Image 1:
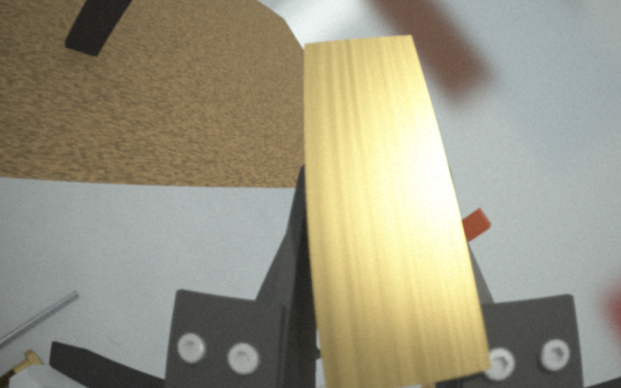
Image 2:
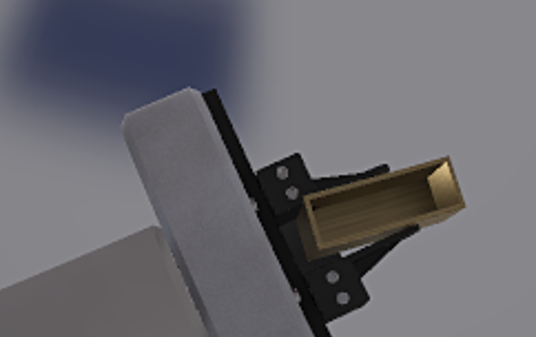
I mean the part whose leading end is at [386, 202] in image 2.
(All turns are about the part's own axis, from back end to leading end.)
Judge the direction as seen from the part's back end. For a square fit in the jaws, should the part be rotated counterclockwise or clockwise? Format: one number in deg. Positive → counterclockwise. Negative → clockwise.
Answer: -8
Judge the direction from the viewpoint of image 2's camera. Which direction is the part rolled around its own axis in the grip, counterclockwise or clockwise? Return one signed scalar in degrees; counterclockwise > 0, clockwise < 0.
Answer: -8
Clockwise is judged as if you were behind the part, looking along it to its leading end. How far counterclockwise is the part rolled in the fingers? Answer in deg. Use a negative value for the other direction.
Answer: 8
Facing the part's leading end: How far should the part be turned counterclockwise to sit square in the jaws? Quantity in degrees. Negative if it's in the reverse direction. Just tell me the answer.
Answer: 8
